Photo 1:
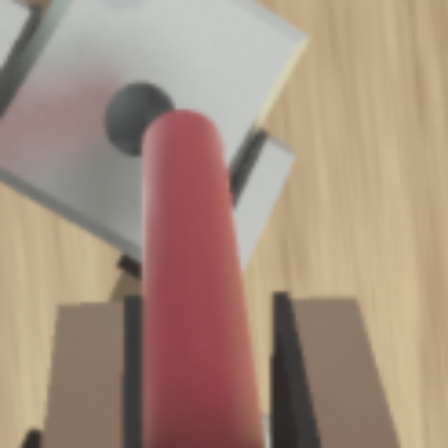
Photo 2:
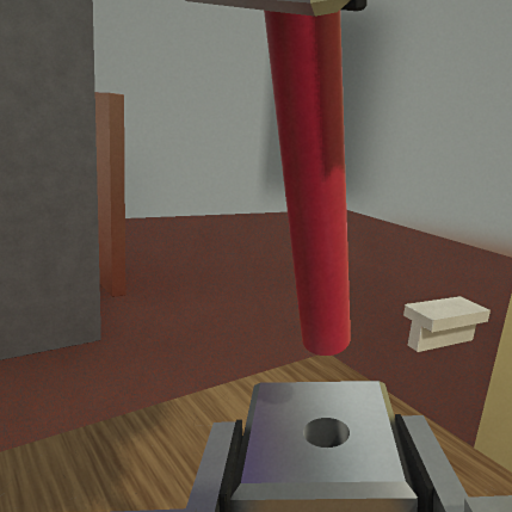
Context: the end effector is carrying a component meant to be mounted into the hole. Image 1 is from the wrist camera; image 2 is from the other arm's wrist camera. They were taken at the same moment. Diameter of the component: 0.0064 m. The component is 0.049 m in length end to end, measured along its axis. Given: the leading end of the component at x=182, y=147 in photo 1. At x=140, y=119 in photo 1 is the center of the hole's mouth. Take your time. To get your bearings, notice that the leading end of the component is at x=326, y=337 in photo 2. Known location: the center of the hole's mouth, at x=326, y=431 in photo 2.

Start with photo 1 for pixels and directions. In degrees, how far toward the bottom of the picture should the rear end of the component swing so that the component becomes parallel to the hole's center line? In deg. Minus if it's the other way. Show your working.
Tip at x=182, y=147
30 mm back along its center line: x=198, y=363
If it were straight, that would be at x=314, y=233
The difference has a component of 128.6 px toward the bottom of the picture
At about 17.71 px/mm, that's 128.6 / 17.71 = 7.3 mm
Its rear end leans asin(7.3 / 30) = 14° that way, so its tip points toward the top of the picture
Answer: -14
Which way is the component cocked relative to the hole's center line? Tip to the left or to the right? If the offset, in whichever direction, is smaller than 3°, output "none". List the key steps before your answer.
Tip at x=182, y=147
30 mm back along its center line: x=198, y=363
If it were straight, that would be at x=314, y=233
The difference has a component of 107.8 px to the left
At about 16.58 px/mm, that's 107.8 / 16.58 = 6.5 mm
Its rear end leans asin(6.5 / 30) = 13° that way, so its tip points to the right
Answer: Right
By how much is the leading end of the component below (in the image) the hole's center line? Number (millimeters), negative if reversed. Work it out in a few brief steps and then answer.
Tip at x=182, y=147, hole at x=140, y=119
Gap along the axis ≈ 14.7 mm
Pushed straight in, it lands at x=140, y=120
Its miss has a component of 0.9 px toward the bottom of the picture
Scale that way ≈ 11.41 px/mm
Offset = 0.9 / 11.41 = 0.1 mm
Answer: +0.1
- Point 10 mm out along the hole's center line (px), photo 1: x=168, y=137
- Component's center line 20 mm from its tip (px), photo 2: x=316, y=203
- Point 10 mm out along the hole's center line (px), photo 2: x=326, y=369
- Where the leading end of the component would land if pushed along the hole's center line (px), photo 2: x=326, y=432
